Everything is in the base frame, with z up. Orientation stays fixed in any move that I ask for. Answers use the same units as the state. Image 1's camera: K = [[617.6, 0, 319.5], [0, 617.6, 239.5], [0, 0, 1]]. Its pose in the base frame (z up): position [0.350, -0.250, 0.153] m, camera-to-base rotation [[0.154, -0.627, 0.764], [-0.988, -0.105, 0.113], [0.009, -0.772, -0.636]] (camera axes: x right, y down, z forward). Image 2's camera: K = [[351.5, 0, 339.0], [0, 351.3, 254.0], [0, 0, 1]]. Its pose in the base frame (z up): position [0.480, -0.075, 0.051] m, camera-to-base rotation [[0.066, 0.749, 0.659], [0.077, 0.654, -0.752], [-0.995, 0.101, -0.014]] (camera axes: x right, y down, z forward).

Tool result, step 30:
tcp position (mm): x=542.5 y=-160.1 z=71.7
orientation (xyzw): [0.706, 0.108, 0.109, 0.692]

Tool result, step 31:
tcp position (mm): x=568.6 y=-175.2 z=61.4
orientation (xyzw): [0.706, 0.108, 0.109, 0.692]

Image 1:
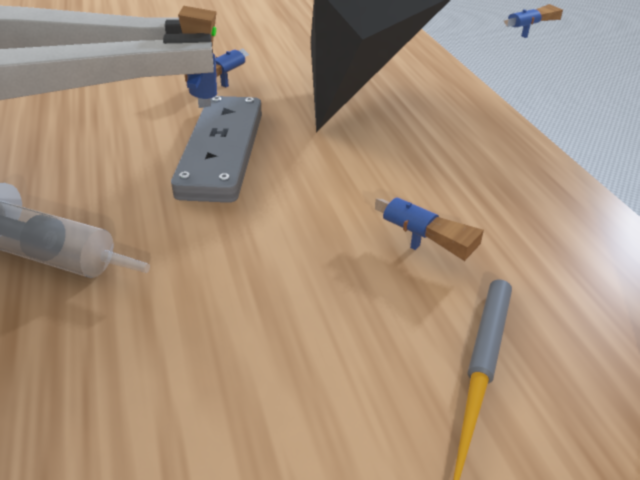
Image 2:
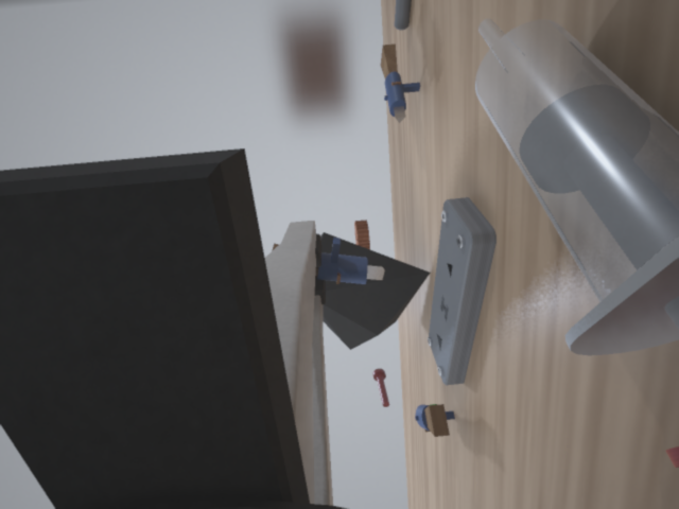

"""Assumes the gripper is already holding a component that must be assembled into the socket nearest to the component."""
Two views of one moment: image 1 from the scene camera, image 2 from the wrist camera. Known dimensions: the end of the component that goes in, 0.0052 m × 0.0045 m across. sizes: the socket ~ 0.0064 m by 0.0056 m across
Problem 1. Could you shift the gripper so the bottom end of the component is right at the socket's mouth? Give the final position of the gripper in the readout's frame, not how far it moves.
x=569.8 y=-174.8 z=36.3
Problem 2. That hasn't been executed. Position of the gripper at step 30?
x=542.5 y=-160.1 z=71.7
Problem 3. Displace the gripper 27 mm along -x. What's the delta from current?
x=-27.0 y=0.0 z=0.0
